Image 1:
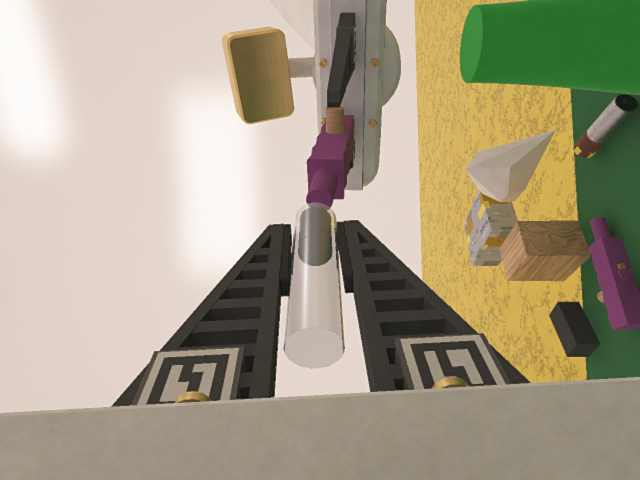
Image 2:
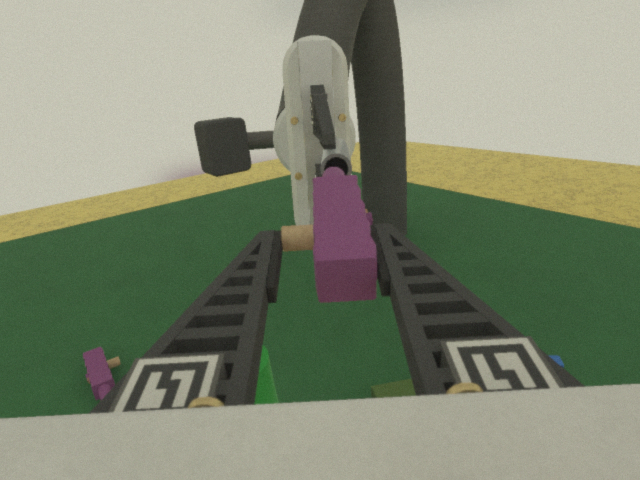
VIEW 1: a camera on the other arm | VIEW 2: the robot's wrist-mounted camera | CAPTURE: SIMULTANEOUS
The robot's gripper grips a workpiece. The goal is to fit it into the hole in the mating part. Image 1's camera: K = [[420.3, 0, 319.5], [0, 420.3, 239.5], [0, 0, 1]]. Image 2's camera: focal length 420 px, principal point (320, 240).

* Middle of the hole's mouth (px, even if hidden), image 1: (315, 220)
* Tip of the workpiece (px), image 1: (319, 201)
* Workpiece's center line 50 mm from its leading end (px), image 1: (335, 148)
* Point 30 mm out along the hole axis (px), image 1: (315, 178)
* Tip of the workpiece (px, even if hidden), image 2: (333, 177)
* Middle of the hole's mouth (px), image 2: (336, 169)
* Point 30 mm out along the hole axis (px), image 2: (336, 185)
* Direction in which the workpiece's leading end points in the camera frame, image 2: [-0.02, -0.48, 0.88]
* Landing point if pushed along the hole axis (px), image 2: (333, 172)
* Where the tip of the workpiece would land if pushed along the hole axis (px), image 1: (319, 217)

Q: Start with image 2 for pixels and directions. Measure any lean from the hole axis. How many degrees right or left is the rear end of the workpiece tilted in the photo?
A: 3° right.

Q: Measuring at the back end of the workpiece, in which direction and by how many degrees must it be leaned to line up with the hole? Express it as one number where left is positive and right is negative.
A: +3°

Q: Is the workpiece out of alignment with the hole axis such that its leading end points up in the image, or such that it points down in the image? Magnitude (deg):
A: Up, 8°

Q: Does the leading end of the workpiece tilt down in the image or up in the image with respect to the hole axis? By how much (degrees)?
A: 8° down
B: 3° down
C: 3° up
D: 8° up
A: D

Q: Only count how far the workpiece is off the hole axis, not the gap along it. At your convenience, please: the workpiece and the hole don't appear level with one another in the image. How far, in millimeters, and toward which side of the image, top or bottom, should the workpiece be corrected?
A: Toward the top, 1.4 mm

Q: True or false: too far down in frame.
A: True

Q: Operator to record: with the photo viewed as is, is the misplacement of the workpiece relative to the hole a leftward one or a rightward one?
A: Leftward

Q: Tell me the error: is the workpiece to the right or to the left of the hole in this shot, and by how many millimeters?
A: To the left, 1.2 millimeters
